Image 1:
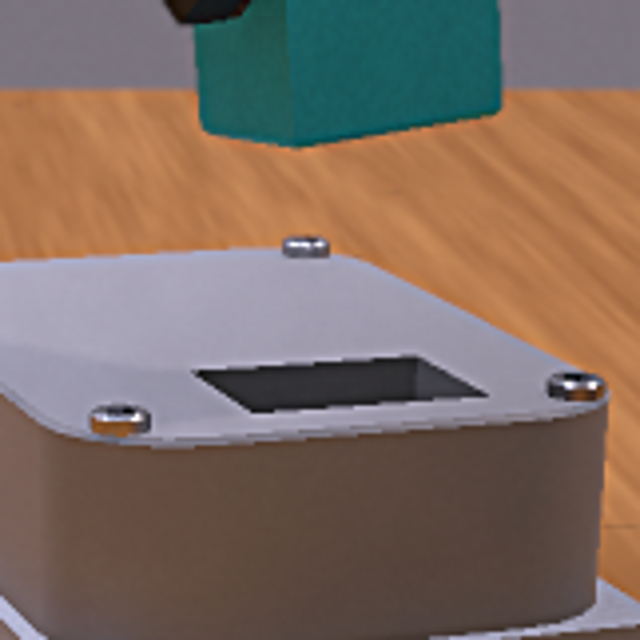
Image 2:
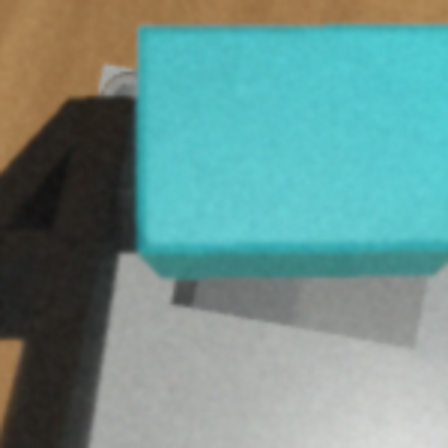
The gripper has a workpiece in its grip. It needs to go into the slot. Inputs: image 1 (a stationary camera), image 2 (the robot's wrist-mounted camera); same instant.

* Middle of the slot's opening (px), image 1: (338, 383)
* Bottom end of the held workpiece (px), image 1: (351, 125)
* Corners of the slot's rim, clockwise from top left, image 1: (189, 371), (417, 355), (491, 396), (253, 413)
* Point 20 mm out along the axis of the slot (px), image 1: (345, 164)
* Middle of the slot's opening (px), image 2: (308, 238)
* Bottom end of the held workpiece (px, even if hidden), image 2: (296, 183)
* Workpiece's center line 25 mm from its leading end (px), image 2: (299, 142)
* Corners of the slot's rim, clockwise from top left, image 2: (205, 131), (445, 173), (414, 349), (170, 304)
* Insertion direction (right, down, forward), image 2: [0.06, 0.21, 0.98]
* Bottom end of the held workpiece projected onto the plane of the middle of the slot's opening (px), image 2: (311, 226)
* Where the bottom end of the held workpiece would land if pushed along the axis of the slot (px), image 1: (343, 386)
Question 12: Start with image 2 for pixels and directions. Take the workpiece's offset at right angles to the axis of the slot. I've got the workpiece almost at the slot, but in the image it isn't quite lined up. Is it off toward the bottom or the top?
top
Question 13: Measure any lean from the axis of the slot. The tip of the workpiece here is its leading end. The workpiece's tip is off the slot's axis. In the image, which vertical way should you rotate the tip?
Down
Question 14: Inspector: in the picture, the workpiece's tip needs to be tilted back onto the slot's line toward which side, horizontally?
Right
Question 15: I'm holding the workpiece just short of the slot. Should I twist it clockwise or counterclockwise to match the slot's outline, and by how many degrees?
Clockwise, 11 degrees.
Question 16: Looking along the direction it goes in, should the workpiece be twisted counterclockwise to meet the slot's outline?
No.
